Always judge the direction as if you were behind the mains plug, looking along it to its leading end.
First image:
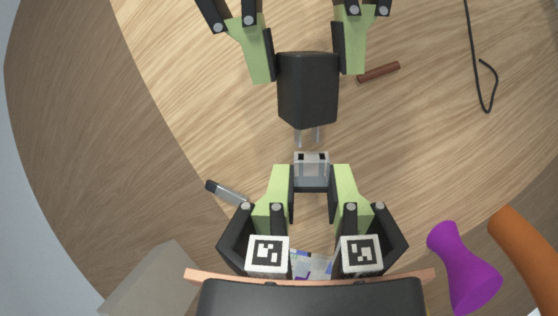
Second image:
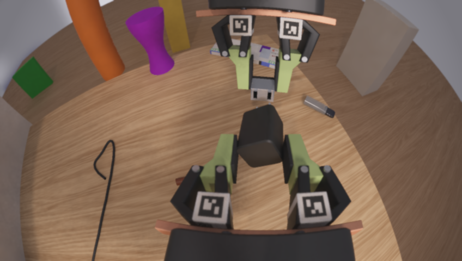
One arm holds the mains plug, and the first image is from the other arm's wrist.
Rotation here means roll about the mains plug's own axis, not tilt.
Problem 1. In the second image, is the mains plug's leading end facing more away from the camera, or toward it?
Away
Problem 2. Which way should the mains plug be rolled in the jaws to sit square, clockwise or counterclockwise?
Clockwise
